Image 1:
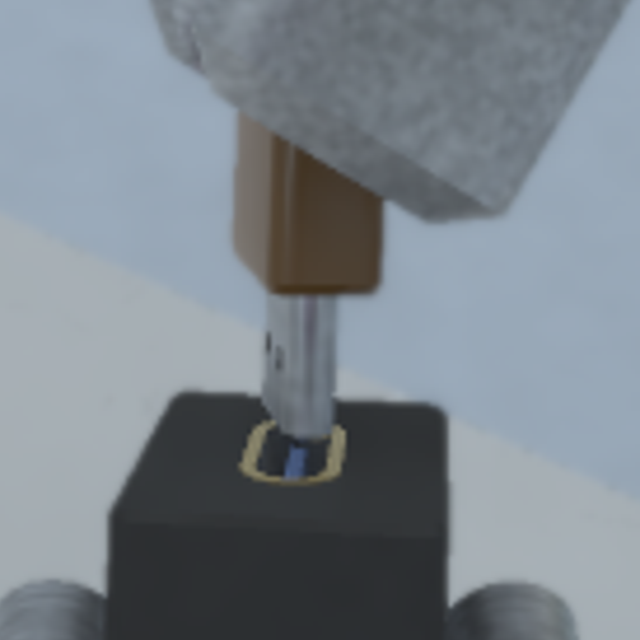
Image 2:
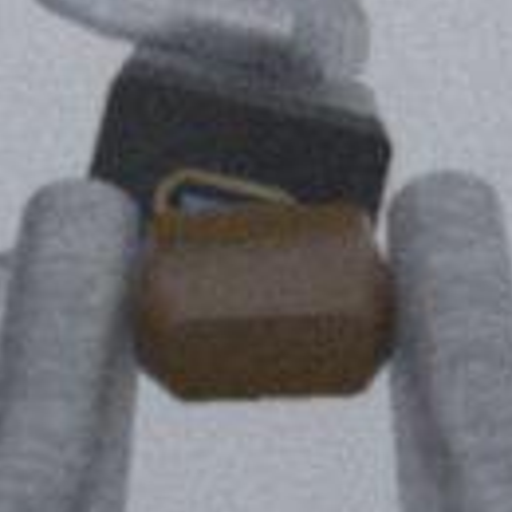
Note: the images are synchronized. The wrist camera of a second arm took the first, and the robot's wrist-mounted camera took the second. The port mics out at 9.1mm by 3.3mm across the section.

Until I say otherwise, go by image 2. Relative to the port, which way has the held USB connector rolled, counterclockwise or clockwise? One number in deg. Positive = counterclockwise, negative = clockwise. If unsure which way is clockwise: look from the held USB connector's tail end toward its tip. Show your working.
Across its tip, its midline runs from x=194, y=223 to x=314, y=220
Matched to the port, that would run from x=196, y=208 to x=313, y=235
So it's rolled about 14° counterclockwise
Final answer: 14
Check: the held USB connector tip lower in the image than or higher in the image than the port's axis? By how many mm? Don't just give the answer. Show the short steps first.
Tip at x=254, y=221, port at x=229, y=214
Gap along the axis ≈ 0.9 mm
Pushed straight in, it lands at x=255, y=218
Its miss has a component of 4.7 px down in the image
Scale that way ≈ 15.47 px/mm
Offset = 4.7 / 15.47 = 0.3 mm
Final answer: Lower, 0.3 mm
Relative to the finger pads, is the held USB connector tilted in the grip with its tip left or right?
Left
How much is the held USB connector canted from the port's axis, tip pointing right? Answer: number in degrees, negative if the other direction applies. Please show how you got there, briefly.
Tip at x=254, y=221
20 mm back along its center line: x=264, y=310
If it were straight, that would be at x=250, y=307
The difference has a component of 14.2 px right
At about 17.88 px/mm, that's 14.2 / 17.88 = 0.8 mm
Its tail end leans asin(0.8 / 20) = 2° that way, so its tip points left
Final answer: -2
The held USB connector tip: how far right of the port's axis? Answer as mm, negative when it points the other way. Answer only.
1.8
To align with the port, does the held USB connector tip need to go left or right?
Left
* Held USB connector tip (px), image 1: x=296, y=421
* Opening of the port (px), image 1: x=295, y=450
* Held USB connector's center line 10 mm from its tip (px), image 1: x=304, y=210
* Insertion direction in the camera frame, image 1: [-0.04, 1.00, -0.03]
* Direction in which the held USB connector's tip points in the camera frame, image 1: [-0.04, 1.00, -0.07]
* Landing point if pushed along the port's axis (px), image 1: x=295, y=439
